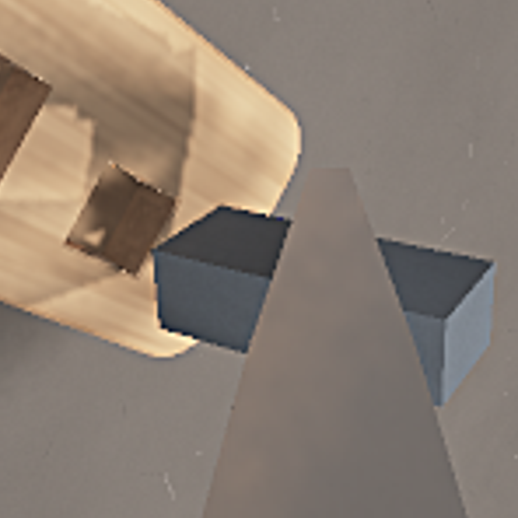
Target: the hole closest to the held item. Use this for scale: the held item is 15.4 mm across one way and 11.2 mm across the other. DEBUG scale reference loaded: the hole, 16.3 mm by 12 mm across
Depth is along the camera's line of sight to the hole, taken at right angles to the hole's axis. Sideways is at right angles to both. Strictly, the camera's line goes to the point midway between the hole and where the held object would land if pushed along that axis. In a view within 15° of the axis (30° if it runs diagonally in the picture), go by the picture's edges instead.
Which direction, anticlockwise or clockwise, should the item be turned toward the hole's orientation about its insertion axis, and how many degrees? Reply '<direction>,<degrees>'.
clockwise,38.6
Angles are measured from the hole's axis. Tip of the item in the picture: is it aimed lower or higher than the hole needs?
lower
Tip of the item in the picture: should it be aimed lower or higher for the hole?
higher
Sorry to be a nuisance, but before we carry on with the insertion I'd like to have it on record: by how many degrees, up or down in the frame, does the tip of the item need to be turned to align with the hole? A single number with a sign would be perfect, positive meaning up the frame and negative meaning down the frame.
+13.3°
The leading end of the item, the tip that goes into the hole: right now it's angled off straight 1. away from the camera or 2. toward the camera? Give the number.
2
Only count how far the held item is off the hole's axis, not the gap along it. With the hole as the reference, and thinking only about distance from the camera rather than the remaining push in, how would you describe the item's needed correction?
Closer to the camera
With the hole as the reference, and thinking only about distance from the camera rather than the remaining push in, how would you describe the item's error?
Further from the camera than the target
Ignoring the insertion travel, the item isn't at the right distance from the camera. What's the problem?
It's too far from the camera.
